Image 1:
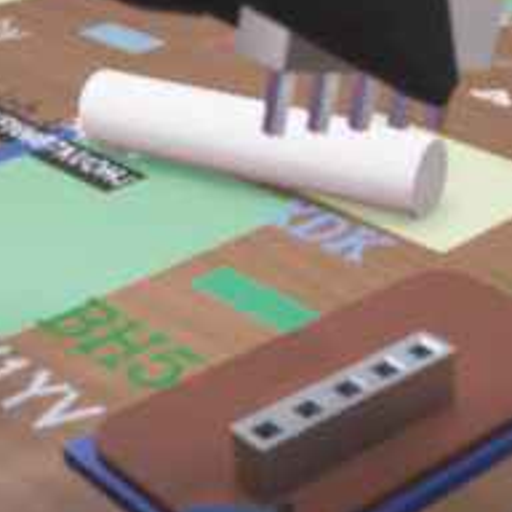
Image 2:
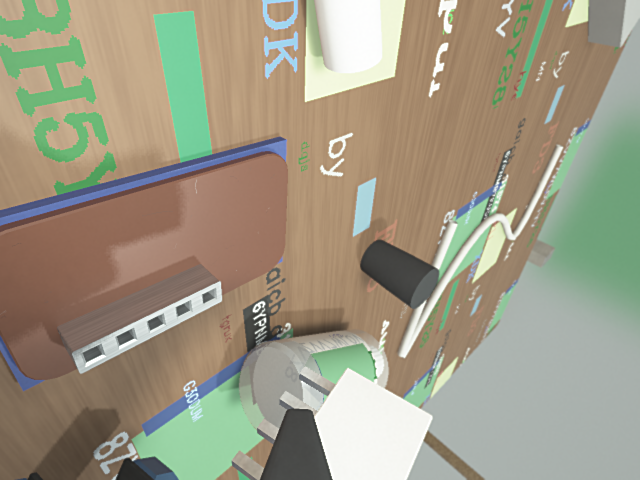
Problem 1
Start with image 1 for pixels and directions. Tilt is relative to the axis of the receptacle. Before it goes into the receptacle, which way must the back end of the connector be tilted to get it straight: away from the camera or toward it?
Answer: The back end must be tilted 8° toward the camera.

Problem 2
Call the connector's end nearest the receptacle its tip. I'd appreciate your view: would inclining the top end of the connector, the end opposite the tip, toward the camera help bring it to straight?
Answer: Yes

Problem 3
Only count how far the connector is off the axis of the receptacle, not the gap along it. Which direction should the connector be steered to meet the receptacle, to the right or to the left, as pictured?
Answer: It should be steered to the left.

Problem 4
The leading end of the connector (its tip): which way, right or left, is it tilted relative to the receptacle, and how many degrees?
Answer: Left, 12°

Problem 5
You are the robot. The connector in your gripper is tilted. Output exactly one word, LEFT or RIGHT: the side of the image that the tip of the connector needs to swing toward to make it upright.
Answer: RIGHT

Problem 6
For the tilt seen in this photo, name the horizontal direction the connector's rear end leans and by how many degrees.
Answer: Right, 12°

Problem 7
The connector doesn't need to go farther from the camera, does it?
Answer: No, it doesn't.
